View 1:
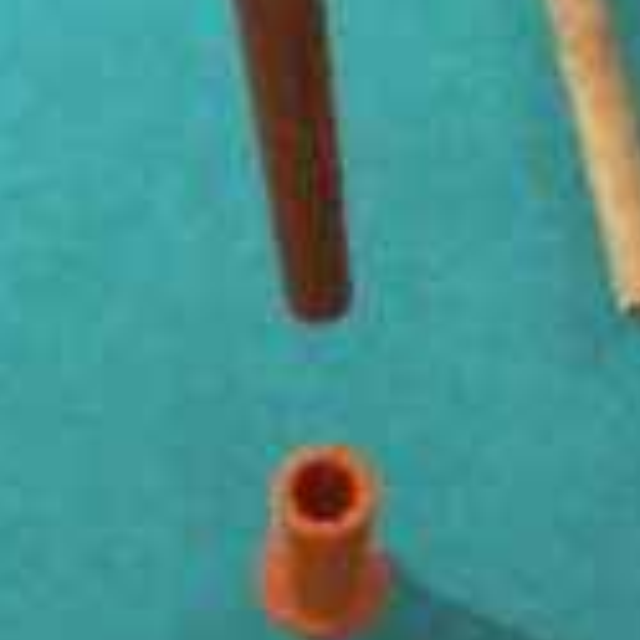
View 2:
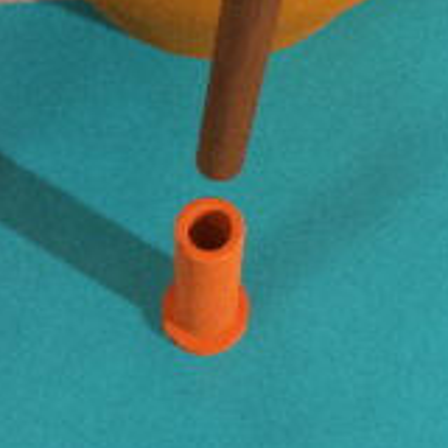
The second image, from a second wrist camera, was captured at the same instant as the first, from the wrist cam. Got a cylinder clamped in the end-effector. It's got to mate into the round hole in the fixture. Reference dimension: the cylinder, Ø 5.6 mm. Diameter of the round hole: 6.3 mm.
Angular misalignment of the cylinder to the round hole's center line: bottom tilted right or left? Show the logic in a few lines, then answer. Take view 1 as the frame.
Bottom at (318, 293)
30 mm back along its center line: (292, 103)
If it were straight, that would be at (320, 106)
The difference has a component of 27.9 px left
At about 15.37 px/mm, that's 27.9 / 15.37 = 1.8 mm
Its top leans asin(1.8 / 30) = 3° that way, so its bottom points right
Answer: right
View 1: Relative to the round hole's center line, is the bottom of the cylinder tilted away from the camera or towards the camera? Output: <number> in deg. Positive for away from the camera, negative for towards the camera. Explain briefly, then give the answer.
Bottom at (318, 293)
30 mm back along its center line: (292, 103)
If it were straight, that would be at (320, 106)
The difference has a component of 2.6 px away from the camera
At about 13.28 px/mm, that's 2.6 / 13.28 = 0.2 mm
Its top leans asin(0.2 / 30) = 0° that way
Answer: 0
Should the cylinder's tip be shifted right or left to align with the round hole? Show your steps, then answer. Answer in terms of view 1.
Bottom at (318, 293), round hole at (324, 491)
Gap along the axis ≈ 33.4 mm
Pushed straight in, it lands at (316, 433)
Its miss has a component of 9.9 px left
Scale that way ≈ 10.53 px/mm
Offset = 9.9 / 10.53 = 0.9 mm
Answer: right
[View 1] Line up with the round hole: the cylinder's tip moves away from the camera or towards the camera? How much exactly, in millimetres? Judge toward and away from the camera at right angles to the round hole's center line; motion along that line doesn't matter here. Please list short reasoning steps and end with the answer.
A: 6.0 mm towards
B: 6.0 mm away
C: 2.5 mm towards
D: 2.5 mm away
View 1: bottom at (318, 293), round hole at (324, 491)
View 2: bottom at (219, 159), round hole at (209, 228)
Let g be the gap along the axis, d the offset away from view 1's camera, and s the offset to the right in view 1
s ≈ -0.9 mm
In view 1 it looks 15.8 mm out along the axis: 0.3 g + 0.95 d + 0.01 s = 15.8
In view 2 it looks 7.7 mm out along the axis: 0.39 g - 0.92 d + 0.03 s = 7.7
Solving: g = 33.9 mm, d = 6.0 mm
Answer: A
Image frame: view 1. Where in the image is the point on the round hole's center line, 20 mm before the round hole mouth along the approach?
(326, 420)
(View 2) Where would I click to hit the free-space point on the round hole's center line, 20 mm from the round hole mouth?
(212, 163)
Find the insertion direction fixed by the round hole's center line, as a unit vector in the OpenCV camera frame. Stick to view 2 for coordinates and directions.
[-0.08, 0.60, 0.79]
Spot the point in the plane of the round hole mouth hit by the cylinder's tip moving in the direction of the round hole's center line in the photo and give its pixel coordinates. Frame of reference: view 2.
(212, 269)
